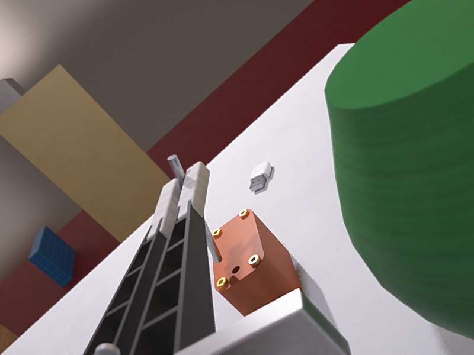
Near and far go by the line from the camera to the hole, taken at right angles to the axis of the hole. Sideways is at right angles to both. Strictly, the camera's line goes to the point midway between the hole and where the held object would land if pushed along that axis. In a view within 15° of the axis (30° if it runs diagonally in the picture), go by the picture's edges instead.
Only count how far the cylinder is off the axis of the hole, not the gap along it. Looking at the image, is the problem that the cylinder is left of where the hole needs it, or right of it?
It's left of it.
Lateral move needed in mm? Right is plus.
2.8 mm
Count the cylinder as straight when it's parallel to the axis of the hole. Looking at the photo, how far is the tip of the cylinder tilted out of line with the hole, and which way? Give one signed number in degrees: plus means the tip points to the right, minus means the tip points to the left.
-17°
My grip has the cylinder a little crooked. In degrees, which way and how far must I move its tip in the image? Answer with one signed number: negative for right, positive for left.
-17°
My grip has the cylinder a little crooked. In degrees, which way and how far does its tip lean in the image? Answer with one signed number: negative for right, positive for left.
17°
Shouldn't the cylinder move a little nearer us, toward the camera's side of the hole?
Yes
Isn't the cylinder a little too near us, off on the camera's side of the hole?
No
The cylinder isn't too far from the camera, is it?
Yes, it is.
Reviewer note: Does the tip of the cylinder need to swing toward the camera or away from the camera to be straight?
The tip needs to swing 9° toward the camera.
